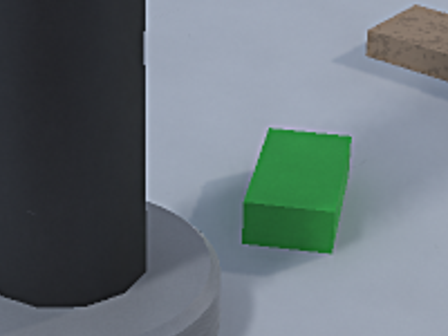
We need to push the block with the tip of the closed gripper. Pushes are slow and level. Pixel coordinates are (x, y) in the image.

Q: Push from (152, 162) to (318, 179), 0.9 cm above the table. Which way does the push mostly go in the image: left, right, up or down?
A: right

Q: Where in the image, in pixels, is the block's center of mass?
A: (299, 188)

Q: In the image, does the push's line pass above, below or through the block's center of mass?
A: Above it

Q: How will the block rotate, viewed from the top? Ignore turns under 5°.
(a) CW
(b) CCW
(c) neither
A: a
